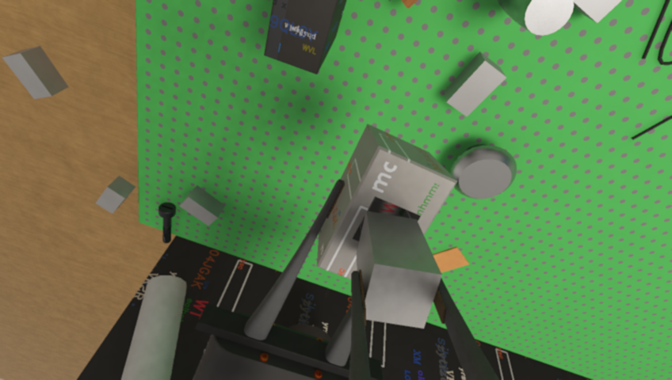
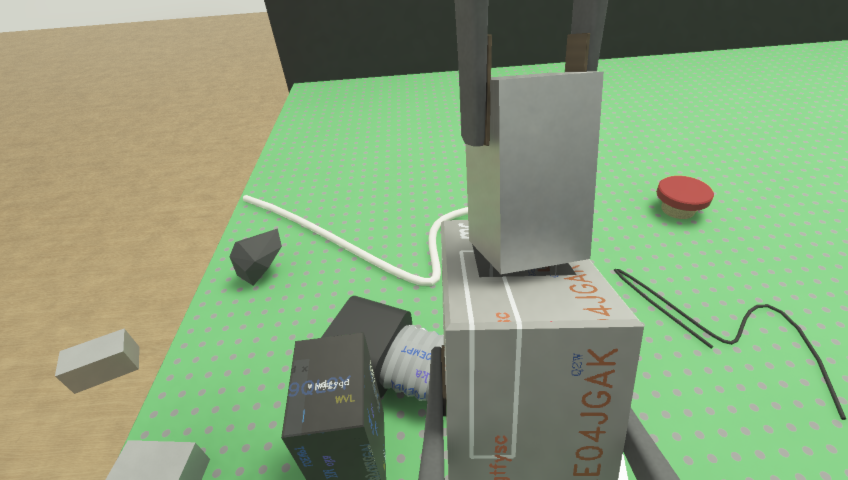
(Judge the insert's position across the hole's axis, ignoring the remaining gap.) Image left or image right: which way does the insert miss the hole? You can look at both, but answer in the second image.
Image right

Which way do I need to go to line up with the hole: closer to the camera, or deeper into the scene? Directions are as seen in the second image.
Deeper into the scene.

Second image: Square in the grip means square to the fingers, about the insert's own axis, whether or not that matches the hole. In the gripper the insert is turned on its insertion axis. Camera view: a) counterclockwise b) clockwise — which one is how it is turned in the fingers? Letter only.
b

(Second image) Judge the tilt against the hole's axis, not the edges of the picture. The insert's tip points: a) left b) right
b

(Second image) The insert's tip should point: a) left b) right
a

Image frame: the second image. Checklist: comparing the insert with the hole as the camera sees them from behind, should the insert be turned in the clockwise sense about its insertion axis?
Yes

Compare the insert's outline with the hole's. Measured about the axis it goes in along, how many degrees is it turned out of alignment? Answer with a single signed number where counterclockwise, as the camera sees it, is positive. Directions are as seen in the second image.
+14 degrees
